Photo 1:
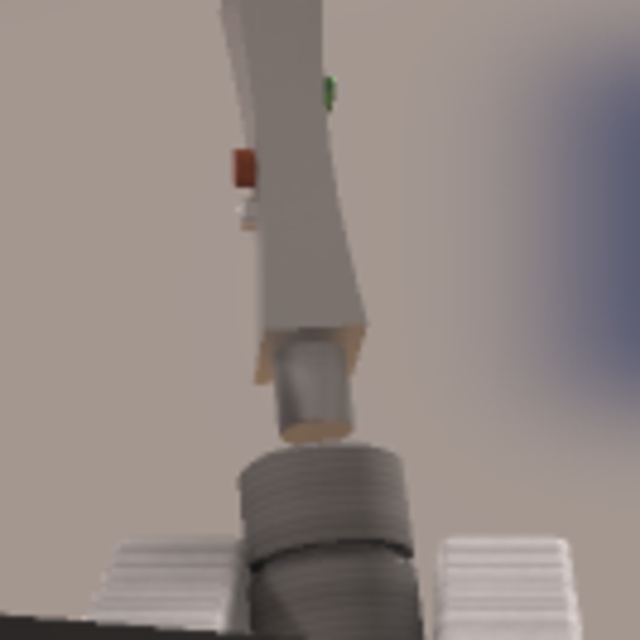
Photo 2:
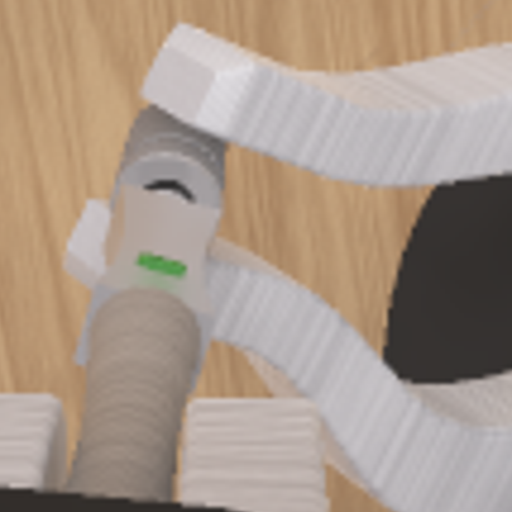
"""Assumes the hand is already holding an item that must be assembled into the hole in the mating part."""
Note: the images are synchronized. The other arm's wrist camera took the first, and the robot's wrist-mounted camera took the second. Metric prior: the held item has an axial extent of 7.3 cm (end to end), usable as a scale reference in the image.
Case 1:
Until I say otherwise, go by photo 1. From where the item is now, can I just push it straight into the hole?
Yes. It's lined up and straight, so guide it straight in.
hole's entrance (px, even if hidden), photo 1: (320, 466)
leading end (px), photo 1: (317, 432)
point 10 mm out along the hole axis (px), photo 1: (304, 313)
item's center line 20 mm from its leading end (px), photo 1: (286, 140)
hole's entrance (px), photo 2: (166, 207)
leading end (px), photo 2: (165, 214)
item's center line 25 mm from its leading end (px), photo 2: (150, 306)
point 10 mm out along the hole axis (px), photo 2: (160, 240)
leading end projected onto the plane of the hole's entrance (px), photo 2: (166, 207)
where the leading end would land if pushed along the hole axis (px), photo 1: (320, 466)

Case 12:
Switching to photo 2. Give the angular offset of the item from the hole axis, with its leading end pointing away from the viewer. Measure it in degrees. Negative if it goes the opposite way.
0
